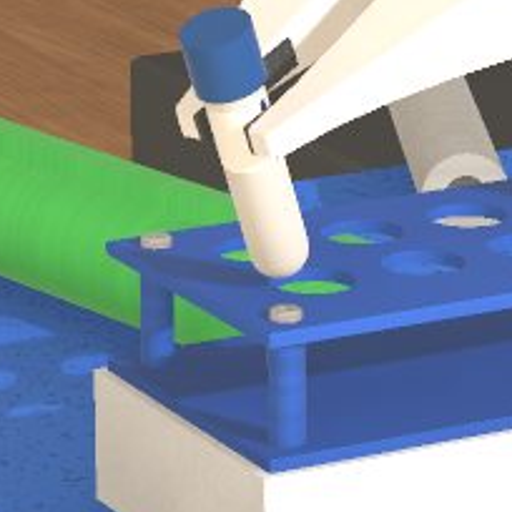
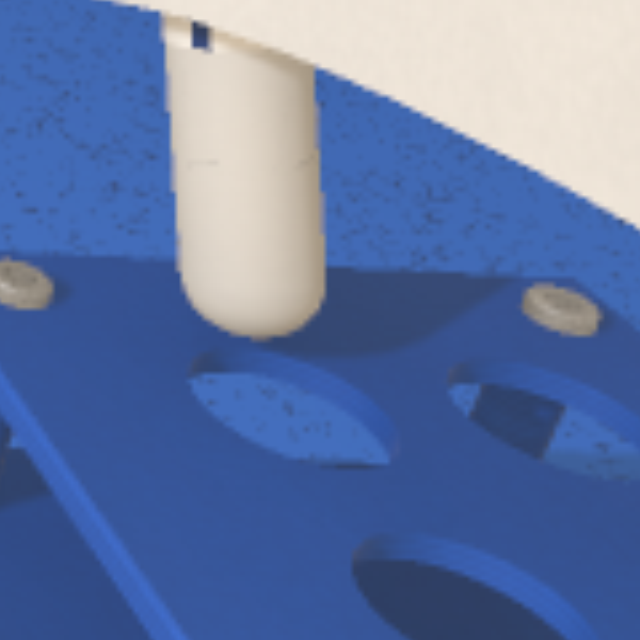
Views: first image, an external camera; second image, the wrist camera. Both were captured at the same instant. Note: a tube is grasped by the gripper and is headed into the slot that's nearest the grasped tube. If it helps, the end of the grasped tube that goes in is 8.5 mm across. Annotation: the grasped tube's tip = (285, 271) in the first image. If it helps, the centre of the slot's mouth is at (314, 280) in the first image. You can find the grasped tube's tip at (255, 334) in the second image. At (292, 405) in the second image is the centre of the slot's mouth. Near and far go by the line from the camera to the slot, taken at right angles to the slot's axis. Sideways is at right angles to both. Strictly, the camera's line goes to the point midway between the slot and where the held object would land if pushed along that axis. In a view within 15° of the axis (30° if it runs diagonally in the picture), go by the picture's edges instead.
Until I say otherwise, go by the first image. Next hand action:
Tilt the tube's back end 13° right and 18° farther from the camera, pivoting on its tip. Move the tube 4 mm right and 3 mm farther from the camera. Then push it straight in.
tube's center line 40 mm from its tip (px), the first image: (216, 33)
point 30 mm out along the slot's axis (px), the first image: (314, 73)
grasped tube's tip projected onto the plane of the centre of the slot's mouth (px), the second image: (246, 360)
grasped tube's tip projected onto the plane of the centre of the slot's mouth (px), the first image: (285, 286)
